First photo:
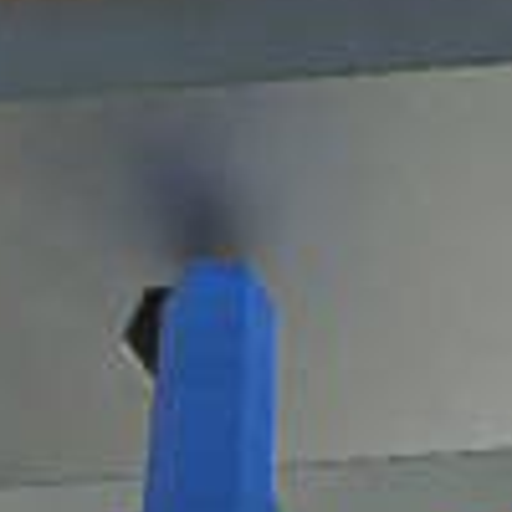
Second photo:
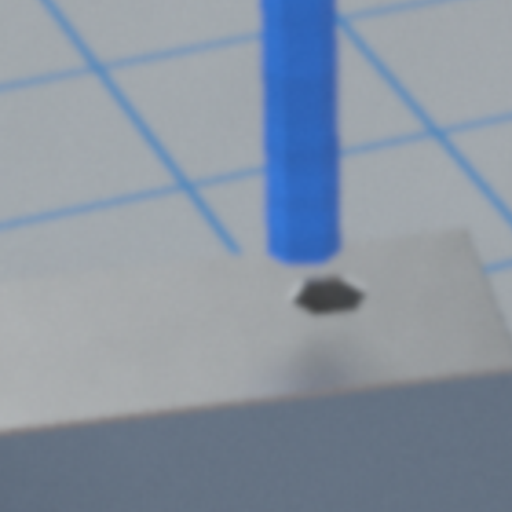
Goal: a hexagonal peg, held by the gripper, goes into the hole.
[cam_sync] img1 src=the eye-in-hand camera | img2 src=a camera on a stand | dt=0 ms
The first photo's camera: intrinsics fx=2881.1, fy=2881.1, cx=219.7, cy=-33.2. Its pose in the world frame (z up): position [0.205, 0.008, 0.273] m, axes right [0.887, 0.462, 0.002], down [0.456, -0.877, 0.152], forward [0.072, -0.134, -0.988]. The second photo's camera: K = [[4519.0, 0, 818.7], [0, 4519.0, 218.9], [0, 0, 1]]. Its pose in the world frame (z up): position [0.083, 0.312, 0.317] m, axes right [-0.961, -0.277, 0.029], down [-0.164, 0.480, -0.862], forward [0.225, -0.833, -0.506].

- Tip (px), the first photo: [218, 304]
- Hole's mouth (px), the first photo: [178, 336]
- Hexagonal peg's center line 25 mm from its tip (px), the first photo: [208, 478]
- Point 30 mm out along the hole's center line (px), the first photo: [172, 482]
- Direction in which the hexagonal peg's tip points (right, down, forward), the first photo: [0.02, -0.28, 0.96]
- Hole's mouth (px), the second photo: [328, 294]
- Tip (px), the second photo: [304, 252]
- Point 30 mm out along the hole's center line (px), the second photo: [320, 25]
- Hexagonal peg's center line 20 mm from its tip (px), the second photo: [299, 58]
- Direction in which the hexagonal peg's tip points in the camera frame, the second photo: [-0.02, 0.92, 0.39]
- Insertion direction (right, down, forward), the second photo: [-0.03, 0.86, 0.51]
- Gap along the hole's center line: 7.6 mm
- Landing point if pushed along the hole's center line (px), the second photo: [306, 319]
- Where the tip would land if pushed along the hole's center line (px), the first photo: [217, 274]
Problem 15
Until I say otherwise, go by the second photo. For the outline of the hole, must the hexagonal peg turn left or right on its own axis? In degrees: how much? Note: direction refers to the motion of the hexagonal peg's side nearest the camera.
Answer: Right, 5°
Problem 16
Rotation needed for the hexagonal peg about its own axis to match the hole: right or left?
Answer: Right
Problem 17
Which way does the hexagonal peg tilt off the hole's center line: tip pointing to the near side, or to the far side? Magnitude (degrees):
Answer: Near side, 8°
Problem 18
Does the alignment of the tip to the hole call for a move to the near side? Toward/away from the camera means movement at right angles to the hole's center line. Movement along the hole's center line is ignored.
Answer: No
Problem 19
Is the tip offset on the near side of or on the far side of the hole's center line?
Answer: Near side
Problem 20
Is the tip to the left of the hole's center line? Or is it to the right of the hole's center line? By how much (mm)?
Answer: Left, 2.3 mm
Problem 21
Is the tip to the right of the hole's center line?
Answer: No
